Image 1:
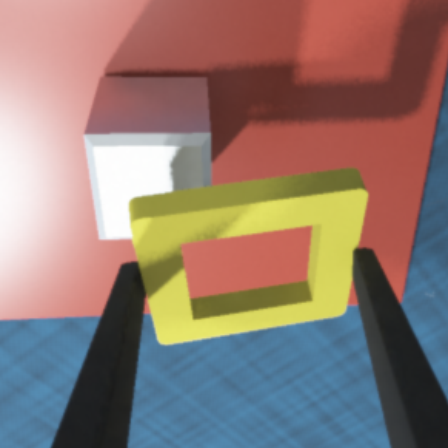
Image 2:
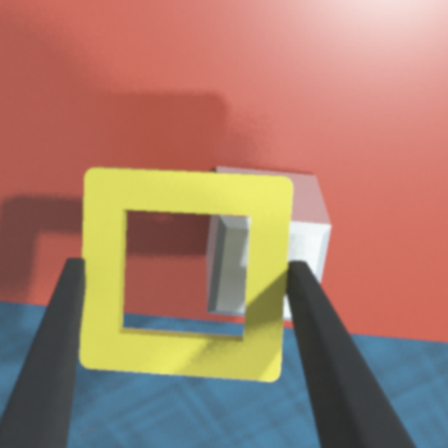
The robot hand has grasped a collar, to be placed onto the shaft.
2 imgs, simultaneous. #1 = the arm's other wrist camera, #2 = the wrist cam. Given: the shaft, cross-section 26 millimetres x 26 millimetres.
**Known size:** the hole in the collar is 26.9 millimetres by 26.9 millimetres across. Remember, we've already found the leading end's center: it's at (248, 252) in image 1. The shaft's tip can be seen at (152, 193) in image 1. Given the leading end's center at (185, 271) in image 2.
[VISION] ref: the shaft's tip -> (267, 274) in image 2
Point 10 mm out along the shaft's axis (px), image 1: (150, 217)
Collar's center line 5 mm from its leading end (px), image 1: (252, 271)
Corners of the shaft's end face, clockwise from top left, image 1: (93, 147), (201, 146), (204, 234), (106, 236)
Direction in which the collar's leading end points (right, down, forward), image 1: [-0.20, -0.80, 0.56]
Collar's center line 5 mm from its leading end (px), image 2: (183, 275)
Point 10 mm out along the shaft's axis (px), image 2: (270, 293)
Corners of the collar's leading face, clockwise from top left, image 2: (90, 166), (292, 176), (279, 374), (85, 361)
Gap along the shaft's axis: 15.0 mm
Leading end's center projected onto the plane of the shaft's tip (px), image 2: (186, 243)
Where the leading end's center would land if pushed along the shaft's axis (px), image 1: (243, 214)
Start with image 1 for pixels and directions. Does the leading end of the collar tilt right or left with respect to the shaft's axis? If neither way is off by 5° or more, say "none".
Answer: Left
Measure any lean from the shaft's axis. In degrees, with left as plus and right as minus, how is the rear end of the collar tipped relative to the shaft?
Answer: -6°
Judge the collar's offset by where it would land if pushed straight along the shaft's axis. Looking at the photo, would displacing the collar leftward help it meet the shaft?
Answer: Yes
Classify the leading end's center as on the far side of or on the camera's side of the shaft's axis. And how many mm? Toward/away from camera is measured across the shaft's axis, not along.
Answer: Far side, 5.9 mm
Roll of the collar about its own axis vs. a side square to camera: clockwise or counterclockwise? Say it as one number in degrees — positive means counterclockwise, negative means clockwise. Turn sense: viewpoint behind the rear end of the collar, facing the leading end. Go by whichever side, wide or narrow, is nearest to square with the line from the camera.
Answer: -7
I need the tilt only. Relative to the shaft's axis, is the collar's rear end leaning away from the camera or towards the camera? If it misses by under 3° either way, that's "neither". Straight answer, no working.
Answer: Away
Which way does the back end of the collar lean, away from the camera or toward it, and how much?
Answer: Away from the camera, 17 degrees.
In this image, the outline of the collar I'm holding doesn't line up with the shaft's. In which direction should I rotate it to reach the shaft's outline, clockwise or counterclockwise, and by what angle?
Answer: Clockwise, 4°.
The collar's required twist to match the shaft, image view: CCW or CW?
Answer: CW
